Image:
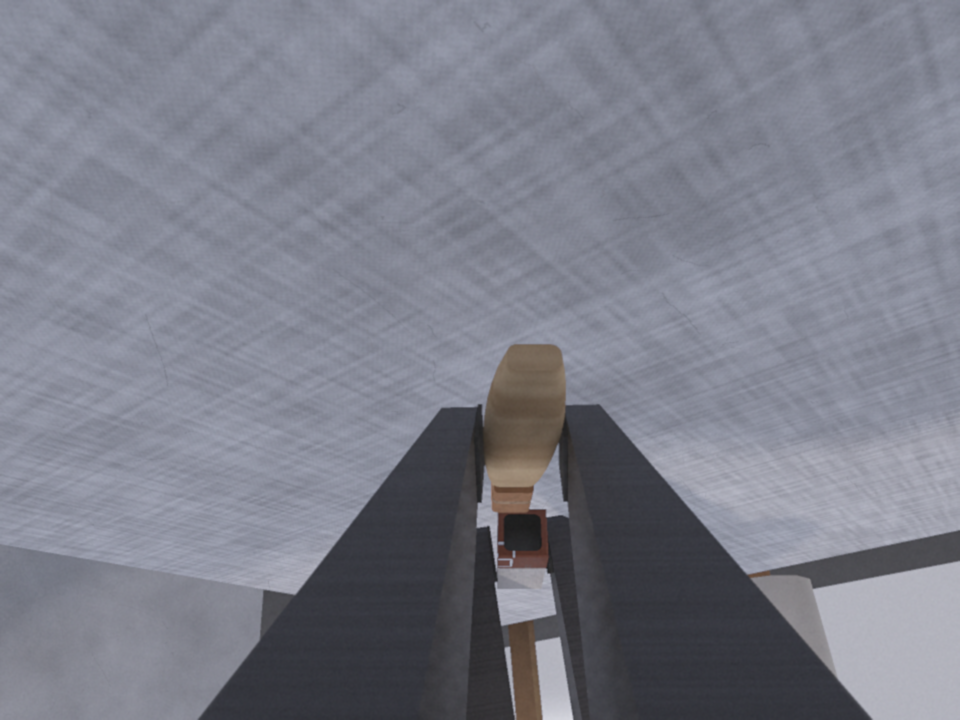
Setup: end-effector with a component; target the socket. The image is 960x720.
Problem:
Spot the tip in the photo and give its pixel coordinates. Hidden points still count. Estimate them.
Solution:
(509, 495)
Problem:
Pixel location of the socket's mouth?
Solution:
(522, 532)
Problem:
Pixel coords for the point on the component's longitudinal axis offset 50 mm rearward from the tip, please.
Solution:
(528, 391)
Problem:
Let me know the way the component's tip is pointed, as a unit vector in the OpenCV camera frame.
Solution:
[-0.03, 0.53, 0.85]
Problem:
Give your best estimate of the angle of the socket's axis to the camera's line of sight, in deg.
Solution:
19°
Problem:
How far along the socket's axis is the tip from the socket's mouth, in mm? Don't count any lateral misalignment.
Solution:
26 mm
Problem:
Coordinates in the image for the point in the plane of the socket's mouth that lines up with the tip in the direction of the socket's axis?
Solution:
(507, 531)
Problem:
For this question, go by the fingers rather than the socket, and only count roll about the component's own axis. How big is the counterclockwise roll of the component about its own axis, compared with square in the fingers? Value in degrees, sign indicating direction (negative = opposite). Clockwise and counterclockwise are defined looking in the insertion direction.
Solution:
1
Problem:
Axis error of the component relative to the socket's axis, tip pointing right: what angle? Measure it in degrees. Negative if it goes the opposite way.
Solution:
-3
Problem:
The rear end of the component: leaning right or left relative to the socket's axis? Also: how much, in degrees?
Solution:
Right, 3°
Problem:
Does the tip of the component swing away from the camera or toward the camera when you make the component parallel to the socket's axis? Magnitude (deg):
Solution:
0°
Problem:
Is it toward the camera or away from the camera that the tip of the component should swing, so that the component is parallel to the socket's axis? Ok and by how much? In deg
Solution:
0°
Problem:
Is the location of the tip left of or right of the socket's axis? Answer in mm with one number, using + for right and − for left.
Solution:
-4
